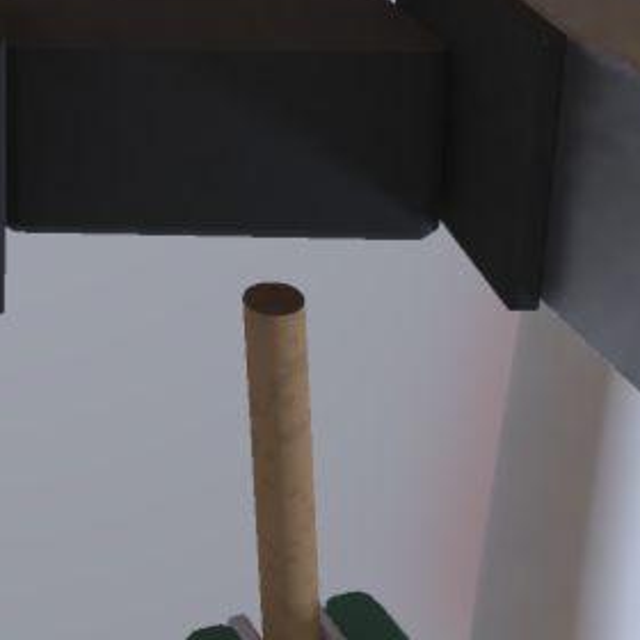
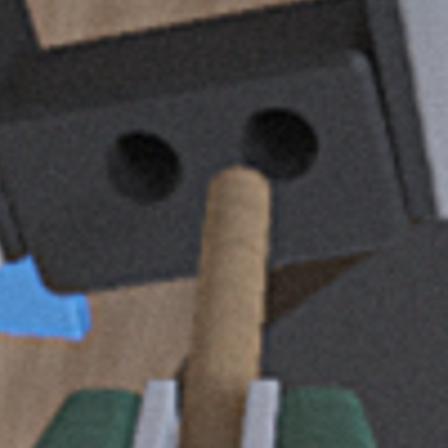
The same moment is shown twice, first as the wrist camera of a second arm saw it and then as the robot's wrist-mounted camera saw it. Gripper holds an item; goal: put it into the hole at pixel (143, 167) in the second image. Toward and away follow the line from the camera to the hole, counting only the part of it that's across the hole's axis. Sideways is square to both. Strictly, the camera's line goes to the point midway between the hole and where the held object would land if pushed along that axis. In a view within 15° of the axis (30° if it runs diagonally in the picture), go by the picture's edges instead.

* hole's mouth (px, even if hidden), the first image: (154, 204)
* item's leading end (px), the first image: (273, 298)
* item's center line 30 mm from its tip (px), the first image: (289, 589)
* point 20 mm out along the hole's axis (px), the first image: (150, 421)
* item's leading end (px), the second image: (239, 195)
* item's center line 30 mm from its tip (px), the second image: (218, 407)
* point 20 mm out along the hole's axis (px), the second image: (92, 273)
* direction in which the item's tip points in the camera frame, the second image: [0.00, -0.63, 0.78]
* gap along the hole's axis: 8 mm
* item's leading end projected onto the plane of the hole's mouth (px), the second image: (255, 152)
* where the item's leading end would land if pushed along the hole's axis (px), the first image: (276, 205)

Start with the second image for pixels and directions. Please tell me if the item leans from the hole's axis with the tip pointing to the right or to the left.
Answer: left

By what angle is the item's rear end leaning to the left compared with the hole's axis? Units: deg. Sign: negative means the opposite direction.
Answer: -8

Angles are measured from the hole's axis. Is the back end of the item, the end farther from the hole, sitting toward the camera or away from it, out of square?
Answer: Away from it

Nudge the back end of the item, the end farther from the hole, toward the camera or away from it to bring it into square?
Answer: Toward the camera

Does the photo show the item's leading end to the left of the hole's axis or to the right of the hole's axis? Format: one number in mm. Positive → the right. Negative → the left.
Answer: 9

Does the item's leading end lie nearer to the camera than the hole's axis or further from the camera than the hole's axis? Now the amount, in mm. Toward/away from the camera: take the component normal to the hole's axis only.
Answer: nearer, 6 mm

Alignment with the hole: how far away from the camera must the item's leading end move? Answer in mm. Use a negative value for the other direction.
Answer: 6

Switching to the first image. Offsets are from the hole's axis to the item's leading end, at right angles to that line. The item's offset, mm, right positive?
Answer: 10 mm

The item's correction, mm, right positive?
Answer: -10 mm
